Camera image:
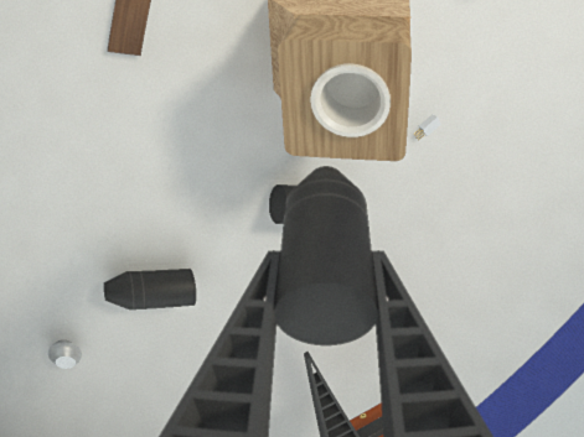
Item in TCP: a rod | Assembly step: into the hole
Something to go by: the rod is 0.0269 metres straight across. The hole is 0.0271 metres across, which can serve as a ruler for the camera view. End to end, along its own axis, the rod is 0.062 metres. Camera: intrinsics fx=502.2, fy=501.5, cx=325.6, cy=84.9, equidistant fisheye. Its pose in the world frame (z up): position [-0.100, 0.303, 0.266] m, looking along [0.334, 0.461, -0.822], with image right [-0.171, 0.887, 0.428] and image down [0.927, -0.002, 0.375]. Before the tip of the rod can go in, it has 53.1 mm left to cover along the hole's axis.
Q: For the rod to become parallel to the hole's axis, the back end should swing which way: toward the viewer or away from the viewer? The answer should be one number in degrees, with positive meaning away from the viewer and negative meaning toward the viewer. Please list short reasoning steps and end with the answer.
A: If it were straight, the rod would be seen about 37° from end-on
It's seen about 36° from end-on
Its back end leans 37 - 36 = 1° toward the viewer, so its tip points away from the viewer
Answer: 1
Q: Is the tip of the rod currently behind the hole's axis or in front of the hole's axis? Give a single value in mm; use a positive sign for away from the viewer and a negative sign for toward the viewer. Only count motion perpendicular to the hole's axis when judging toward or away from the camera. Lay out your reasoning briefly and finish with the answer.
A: Tip at (326, 180), hole at (350, 102)
Gap along the axis ≈ 53.1 mm
Pushed straight in, it lands at (342, 110)
Its miss has a component of 9.6 px away from the viewer
Scale that way ≈ 1.98 px/mm
Offset = 9.6 / 1.98 = 4.8 mm
Answer: 4.8
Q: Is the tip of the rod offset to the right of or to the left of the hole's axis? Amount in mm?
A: Left, 2.6 mm
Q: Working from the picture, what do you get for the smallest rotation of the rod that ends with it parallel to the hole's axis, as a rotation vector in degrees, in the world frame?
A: [8, 2, 0]
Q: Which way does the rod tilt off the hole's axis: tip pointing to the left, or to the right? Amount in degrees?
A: Left, 8°
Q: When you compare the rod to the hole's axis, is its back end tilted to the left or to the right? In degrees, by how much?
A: Right, 8°
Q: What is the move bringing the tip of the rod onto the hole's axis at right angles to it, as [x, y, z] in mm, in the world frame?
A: [-4.8, 1.9, 1.9]
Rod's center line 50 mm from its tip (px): (326, 284)
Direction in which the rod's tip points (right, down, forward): [0.00, -0.42, 0.91]
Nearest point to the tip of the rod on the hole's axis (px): (335, 171)
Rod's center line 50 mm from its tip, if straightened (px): (301, 283)
